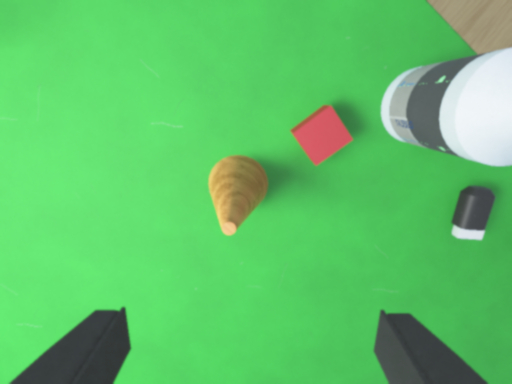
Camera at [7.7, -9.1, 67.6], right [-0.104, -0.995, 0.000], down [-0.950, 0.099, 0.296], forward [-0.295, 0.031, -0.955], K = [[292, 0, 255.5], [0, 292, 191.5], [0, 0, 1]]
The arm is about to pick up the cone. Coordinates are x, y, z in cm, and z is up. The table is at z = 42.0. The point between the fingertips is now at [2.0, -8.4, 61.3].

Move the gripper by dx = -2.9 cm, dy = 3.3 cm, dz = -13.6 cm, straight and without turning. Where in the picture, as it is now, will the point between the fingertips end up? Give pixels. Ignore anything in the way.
[215, 227]

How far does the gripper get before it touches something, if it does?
All the way
